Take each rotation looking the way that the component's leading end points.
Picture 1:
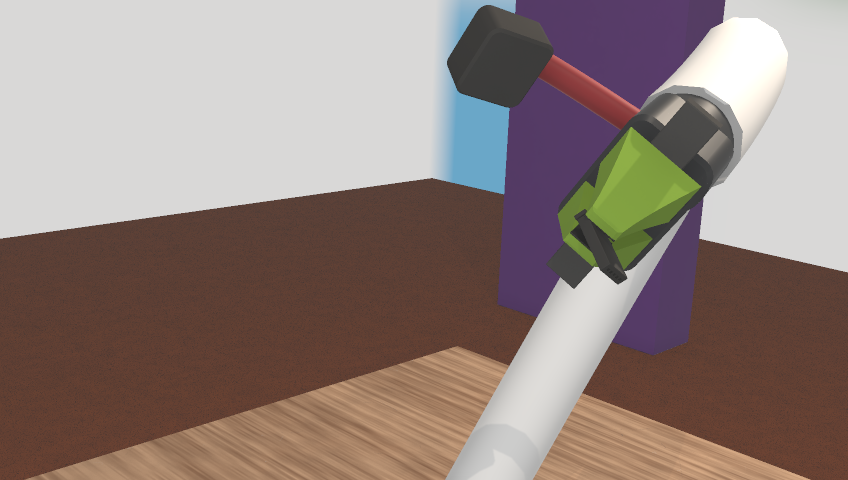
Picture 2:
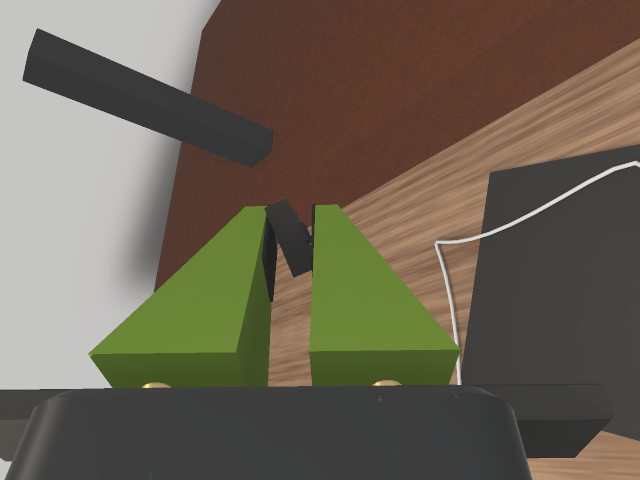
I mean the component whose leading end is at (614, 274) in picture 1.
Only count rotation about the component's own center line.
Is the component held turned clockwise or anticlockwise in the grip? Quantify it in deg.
22° anticlockwise
